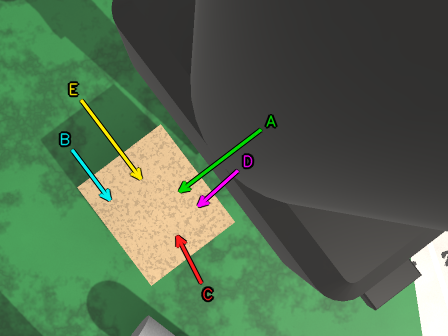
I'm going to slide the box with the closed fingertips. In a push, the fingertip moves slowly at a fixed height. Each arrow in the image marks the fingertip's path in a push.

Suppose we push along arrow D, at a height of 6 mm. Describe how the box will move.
It slides, and turns clockwise by about 10° (seen from above).
